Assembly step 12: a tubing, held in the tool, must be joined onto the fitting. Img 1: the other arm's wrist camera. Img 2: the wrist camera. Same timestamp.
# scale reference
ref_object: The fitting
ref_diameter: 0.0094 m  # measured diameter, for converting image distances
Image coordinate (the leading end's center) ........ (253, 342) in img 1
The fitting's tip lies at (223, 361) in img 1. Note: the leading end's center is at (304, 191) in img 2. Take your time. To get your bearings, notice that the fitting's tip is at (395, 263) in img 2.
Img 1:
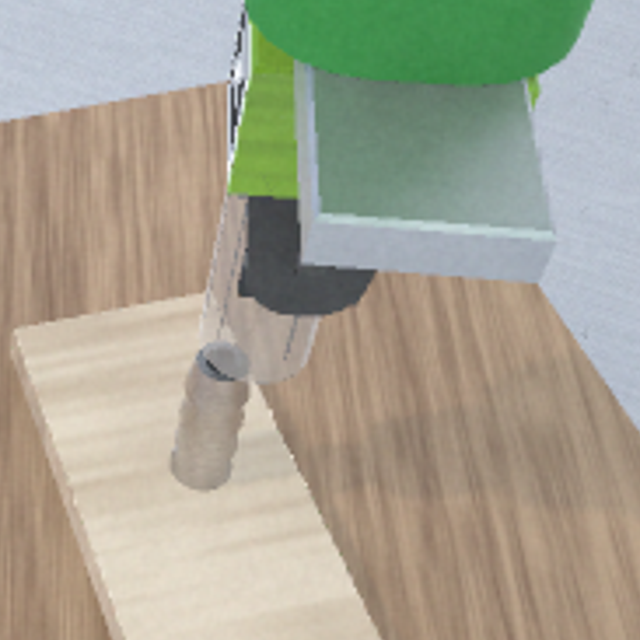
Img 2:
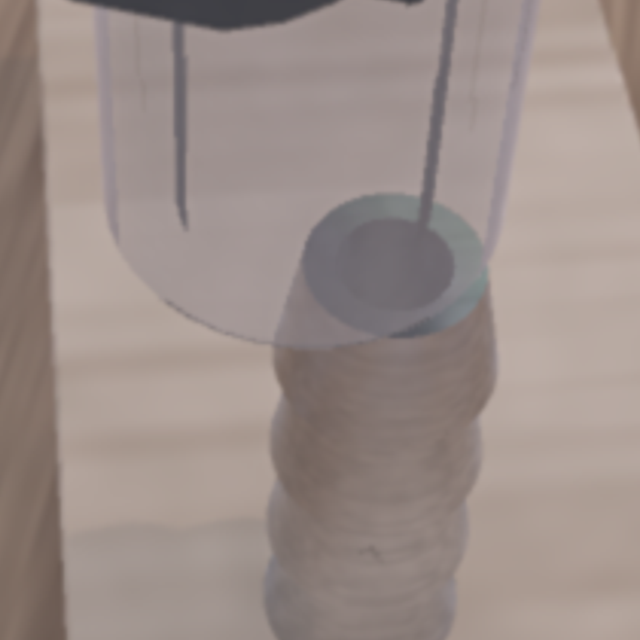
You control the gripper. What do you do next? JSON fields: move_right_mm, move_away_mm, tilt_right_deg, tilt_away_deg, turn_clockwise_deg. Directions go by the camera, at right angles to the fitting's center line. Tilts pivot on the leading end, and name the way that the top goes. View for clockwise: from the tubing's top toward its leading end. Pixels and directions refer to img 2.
{"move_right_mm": 3.7, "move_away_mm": 0.1, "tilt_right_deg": 0, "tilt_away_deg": 0, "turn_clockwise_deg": 0}
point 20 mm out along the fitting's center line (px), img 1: (243, 265)
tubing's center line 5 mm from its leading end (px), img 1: (259, 318)
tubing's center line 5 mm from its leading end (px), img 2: (309, 100)
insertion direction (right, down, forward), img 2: [-0.01, 0.67, 0.74]
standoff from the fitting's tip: 4 mm
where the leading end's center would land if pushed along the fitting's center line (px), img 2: (300, 257)
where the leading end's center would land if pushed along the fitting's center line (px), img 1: (249, 360)
